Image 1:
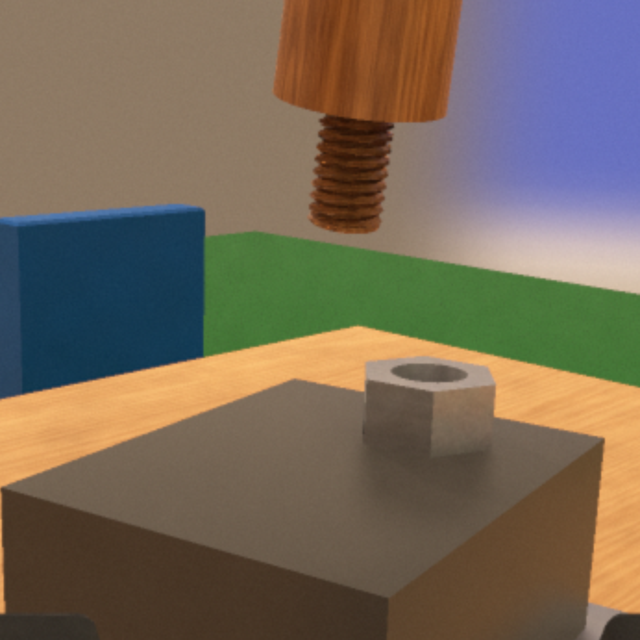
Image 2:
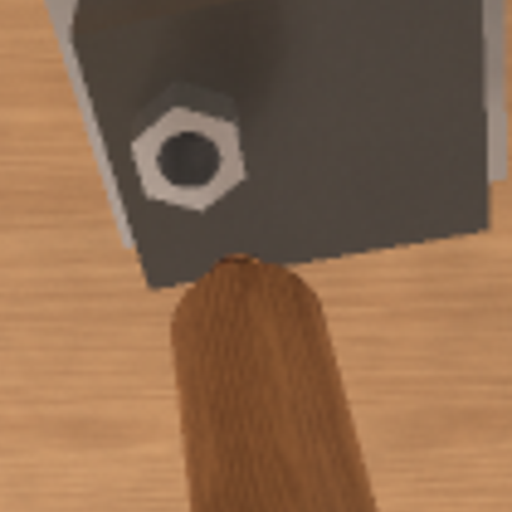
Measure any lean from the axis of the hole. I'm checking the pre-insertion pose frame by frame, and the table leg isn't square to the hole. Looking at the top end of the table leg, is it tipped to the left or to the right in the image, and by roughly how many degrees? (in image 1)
To the right, about 5°
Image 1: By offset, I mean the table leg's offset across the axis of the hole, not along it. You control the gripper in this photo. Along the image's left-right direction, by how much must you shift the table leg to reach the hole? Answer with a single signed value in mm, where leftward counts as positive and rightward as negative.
-12.4 mm
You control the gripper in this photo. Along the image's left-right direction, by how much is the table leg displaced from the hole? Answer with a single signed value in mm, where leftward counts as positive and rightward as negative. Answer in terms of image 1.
+12.4 mm
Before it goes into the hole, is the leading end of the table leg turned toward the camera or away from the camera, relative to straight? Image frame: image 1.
away
